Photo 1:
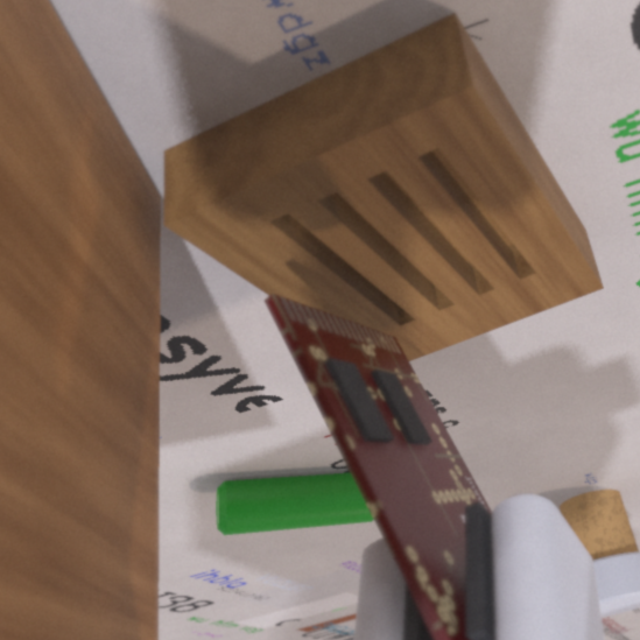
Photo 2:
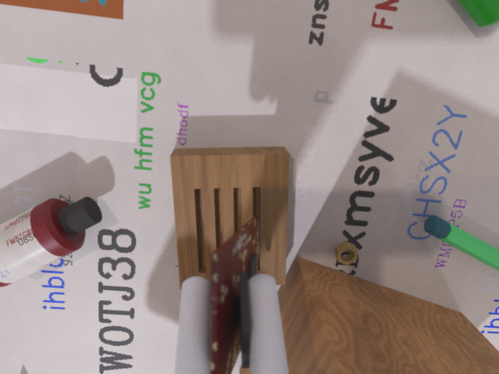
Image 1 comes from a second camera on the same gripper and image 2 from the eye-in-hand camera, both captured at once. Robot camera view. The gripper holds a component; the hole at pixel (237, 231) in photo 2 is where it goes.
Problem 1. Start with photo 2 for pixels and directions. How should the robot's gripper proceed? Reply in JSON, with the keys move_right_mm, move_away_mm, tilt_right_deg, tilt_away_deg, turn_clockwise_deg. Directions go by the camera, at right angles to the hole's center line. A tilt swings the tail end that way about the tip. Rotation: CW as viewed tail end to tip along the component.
{"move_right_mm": -6.0, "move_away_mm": -9.0, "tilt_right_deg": 12, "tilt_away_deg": 17, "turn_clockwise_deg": 0}
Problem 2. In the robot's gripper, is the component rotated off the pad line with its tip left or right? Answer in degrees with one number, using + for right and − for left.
14
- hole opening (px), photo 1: [394, 259]
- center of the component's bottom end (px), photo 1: [338, 320]
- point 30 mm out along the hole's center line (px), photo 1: [421, 427]
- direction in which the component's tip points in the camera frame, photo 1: [-0.50, -0.82, 0.29]
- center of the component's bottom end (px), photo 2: [256, 262]
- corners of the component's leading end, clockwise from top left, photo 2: [254, 216], [258, 216], [257, 308], [253, 307]
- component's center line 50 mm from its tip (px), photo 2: [227, 309]
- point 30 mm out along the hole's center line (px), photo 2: [240, 267]
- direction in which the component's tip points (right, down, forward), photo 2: [0.18, -0.06, 0.98]
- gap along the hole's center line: 12.7 mm
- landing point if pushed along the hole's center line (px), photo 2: [253, 247]
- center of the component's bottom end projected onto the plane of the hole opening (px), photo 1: [330, 251]
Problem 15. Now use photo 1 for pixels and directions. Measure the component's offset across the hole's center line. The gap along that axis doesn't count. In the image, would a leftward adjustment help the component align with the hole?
No
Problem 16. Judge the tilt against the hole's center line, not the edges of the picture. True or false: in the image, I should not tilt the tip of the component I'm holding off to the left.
True
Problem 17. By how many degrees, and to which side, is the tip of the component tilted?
19° to the left
